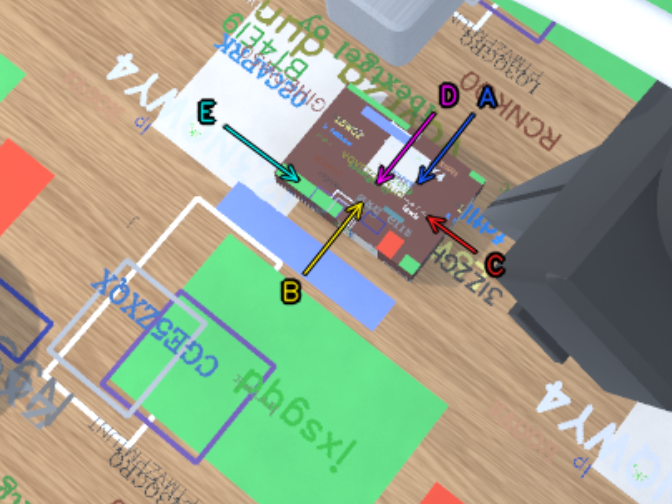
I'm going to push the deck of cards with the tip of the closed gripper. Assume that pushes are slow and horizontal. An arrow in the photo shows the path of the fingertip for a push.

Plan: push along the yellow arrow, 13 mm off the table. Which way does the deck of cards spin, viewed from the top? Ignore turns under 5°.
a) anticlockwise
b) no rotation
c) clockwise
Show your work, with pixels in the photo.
The push goes from (304, 273) to (361, 203).
In the photo, it goes mostly up.
The center of mass is at (379, 181).
The push's line passes through the center of mass.
Pushing up, through the center of mass, slides it with almost no turn.
Answer: b
